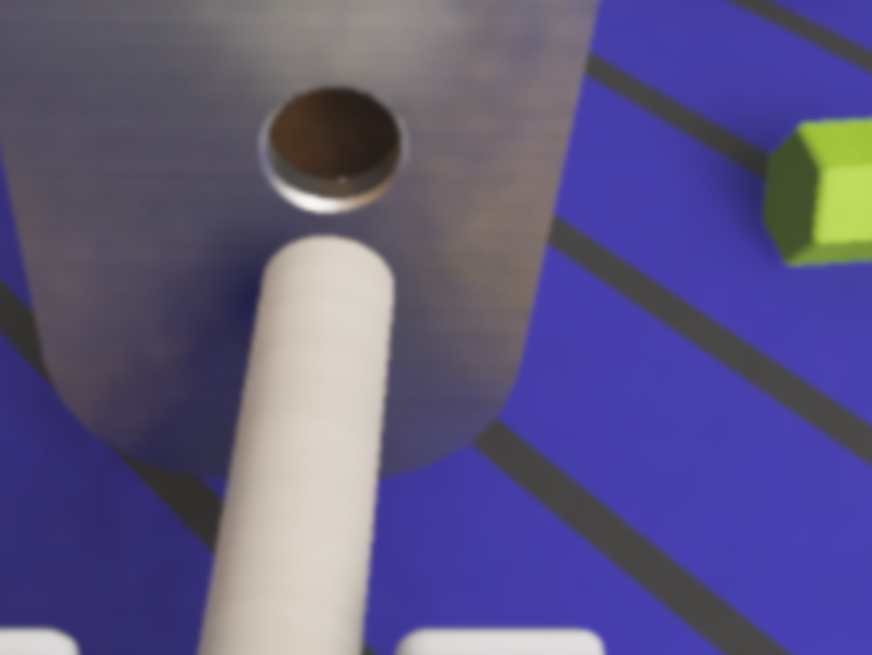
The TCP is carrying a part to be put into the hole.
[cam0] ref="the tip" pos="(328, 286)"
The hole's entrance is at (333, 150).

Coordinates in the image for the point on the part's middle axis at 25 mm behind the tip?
(287, 592)
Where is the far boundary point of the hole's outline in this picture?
(331, 205)
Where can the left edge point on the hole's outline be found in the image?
(264, 150)
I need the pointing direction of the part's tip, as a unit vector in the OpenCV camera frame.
[0.14, -0.80, 0.58]
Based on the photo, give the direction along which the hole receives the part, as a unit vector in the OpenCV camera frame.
[0.06, -0.79, 0.61]
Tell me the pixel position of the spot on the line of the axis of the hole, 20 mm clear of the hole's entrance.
(328, 353)
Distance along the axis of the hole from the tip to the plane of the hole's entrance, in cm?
0.93 cm
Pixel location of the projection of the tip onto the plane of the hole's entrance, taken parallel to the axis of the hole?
(330, 199)
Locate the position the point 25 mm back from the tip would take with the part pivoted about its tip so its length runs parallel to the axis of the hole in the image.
(319, 588)
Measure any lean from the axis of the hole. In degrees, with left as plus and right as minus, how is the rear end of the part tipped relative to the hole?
+4.2°
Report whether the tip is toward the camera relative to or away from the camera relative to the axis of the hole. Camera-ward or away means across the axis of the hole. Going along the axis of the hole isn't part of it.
away
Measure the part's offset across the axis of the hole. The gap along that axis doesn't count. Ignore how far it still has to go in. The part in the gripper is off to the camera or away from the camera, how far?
Away from the camera, 4.4 mm.
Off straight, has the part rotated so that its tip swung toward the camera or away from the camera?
Toward the camera
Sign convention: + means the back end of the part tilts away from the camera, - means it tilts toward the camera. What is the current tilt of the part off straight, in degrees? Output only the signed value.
+1.6
